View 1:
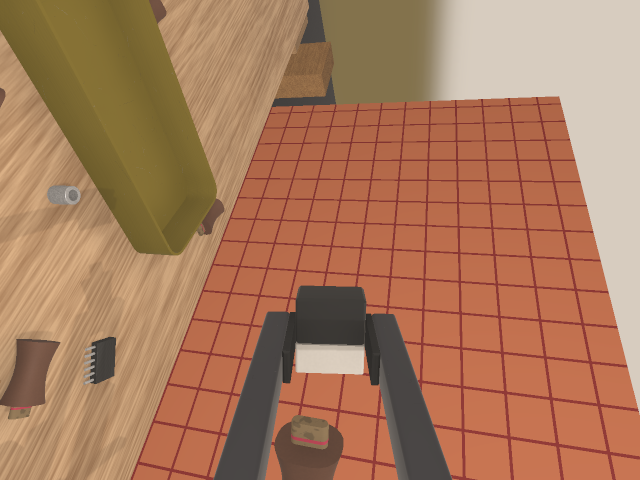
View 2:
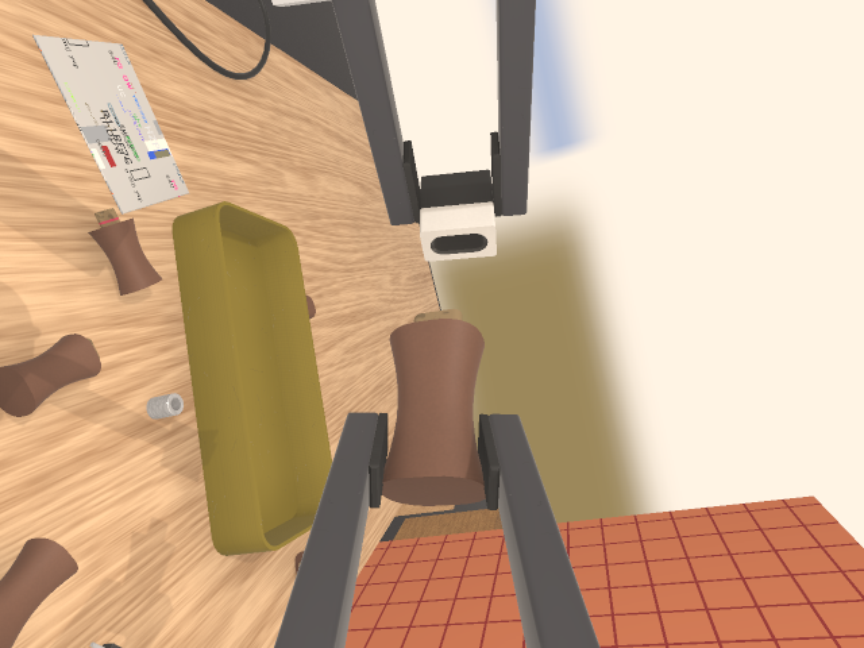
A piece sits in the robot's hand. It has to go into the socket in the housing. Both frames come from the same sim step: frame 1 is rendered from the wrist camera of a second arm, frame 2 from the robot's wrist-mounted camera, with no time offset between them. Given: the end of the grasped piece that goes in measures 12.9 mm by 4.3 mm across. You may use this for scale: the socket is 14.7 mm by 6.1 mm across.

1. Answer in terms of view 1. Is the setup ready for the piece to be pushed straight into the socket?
Not yet. Turn the piece 10 degrees clockwise, as seen from its tail end. Move the piece 6.1 mm to the right and 1.8 mm toward the viewer. Then push it straight in.

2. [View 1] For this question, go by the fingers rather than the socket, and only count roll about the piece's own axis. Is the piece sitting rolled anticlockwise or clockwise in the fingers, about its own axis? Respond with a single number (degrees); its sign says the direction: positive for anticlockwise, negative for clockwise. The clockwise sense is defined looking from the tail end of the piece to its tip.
18
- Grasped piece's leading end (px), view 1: (310, 421)
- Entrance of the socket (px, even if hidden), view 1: (329, 362)
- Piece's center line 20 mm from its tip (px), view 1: (308, 470)
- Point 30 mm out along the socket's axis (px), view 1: (327, 443)
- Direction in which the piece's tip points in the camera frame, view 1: [0.04, -0.97, -0.25]
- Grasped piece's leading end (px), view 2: (438, 315)
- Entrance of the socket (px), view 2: (458, 244)
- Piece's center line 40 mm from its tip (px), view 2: (433, 466)
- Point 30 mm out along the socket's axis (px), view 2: (461, 332)
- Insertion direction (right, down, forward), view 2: [0.01, -0.81, 0.59]
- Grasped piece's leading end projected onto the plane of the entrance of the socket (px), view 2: (437, 250)
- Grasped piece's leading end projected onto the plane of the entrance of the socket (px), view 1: (310, 359)

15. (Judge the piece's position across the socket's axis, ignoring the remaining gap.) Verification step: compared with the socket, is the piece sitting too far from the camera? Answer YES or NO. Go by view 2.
YES

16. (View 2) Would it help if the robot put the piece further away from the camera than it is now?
No
